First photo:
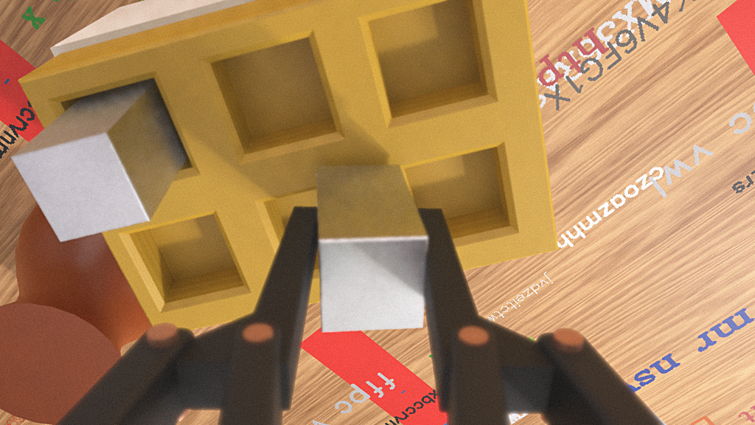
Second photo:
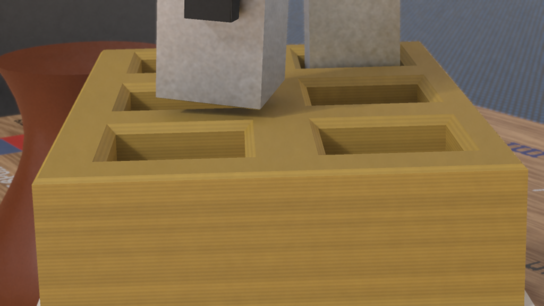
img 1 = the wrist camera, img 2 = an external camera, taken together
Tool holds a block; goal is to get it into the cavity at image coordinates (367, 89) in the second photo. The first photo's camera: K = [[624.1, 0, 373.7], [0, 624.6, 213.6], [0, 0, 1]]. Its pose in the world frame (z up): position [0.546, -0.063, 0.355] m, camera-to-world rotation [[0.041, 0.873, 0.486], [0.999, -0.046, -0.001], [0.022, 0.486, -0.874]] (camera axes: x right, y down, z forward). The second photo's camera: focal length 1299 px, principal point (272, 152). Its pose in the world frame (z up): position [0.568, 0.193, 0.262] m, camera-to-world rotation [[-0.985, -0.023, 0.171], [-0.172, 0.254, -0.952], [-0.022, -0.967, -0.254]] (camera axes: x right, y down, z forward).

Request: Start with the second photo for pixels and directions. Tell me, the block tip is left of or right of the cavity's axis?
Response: left
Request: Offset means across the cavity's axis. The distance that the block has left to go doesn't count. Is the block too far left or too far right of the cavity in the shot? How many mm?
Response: Left, 31.3 mm
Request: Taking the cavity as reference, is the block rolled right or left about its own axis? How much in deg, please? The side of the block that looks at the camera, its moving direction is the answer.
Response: left, 15°
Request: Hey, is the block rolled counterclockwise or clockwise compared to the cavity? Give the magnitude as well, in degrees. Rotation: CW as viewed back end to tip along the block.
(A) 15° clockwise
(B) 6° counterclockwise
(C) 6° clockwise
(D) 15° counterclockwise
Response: A
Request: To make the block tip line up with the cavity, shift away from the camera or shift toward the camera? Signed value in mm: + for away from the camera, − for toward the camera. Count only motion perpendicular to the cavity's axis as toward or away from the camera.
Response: 14.9
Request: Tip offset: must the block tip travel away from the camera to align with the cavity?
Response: yes
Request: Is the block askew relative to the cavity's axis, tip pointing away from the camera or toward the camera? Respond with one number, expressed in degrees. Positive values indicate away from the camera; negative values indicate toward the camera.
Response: 5
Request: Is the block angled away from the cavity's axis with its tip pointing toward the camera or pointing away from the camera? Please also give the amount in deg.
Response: away, 5°
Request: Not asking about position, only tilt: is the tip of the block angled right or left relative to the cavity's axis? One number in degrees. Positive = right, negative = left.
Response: -4
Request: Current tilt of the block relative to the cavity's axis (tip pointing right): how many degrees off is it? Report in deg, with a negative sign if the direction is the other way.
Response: -4
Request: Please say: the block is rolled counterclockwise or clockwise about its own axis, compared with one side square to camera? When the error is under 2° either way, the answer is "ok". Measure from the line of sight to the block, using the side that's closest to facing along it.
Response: clockwise
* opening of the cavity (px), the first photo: (274, 100)
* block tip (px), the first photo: (357, 203)
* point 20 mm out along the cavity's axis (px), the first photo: (264, 129)
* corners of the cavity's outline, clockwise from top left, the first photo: (208, 64), (308, 38), (337, 134), (244, 157)
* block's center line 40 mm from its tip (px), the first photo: (371, 277)
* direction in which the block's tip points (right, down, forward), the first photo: [-0.10, -0.41, 0.91]
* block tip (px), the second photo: (222, 89)
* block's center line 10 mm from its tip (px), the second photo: (223, 43)
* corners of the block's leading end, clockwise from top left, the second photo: (155, 98), (187, 70), (284, 80), (260, 110)
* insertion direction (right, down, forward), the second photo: [0.02, 0.97, 0.25]
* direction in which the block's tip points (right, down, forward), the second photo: [-0.04, 0.94, 0.34]
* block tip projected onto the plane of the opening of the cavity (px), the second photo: (222, 106)
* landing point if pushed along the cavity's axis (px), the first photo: (357, 196)
